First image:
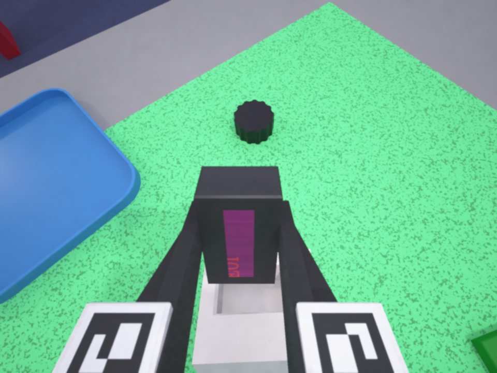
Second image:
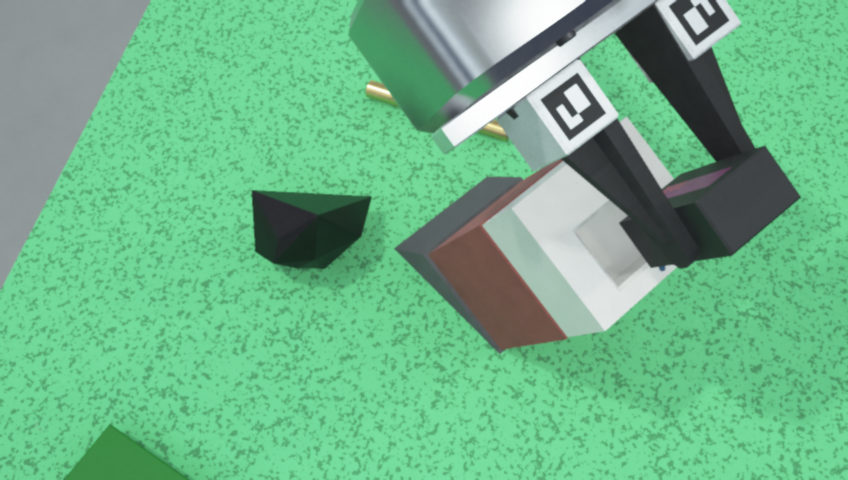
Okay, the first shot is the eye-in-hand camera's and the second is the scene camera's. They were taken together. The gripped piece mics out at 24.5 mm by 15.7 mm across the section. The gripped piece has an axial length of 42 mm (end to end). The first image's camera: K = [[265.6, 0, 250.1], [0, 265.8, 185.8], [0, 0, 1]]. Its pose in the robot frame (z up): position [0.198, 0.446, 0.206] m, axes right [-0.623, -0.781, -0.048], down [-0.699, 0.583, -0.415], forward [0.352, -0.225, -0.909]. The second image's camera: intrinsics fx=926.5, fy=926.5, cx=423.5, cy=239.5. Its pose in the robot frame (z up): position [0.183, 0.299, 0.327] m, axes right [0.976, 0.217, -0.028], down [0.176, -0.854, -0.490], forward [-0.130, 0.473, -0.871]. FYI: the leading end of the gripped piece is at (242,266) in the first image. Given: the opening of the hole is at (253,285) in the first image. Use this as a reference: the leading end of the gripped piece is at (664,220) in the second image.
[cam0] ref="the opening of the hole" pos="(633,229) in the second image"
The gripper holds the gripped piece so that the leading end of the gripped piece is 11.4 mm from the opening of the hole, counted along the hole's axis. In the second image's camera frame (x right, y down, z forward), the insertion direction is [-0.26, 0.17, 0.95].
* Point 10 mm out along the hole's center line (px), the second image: (649,223)
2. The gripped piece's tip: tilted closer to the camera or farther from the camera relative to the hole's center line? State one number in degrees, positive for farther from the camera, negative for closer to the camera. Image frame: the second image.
3
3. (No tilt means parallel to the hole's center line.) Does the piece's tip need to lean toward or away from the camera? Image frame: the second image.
It needs to lean toward the camera.
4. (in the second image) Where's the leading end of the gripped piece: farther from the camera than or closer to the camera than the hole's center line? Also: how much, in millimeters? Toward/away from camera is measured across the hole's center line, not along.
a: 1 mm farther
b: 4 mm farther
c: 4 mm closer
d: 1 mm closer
b
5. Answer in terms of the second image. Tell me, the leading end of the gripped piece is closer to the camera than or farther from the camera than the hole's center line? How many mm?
4 mm farther
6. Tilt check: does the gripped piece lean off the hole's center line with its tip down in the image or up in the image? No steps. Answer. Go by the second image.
Up
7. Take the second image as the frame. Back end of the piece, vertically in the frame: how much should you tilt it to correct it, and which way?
3°, up
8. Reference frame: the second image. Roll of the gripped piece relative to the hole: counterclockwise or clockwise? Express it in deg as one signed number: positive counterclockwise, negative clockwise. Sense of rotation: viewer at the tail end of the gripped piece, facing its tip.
-1
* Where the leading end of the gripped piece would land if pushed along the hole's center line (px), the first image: (244,282)
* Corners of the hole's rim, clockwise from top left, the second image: (577,231), (645,174), (686,228), (619,286)
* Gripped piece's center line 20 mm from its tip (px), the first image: (240,231)
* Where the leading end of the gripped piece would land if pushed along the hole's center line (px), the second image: (645,227)
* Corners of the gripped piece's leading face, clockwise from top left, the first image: (214,251), (270,251), (272,283), (210,283)
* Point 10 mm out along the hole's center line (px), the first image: (251,272)
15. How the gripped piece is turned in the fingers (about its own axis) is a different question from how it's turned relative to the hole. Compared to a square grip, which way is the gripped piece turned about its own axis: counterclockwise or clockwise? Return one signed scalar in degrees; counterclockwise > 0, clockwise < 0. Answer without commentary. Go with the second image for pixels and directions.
0
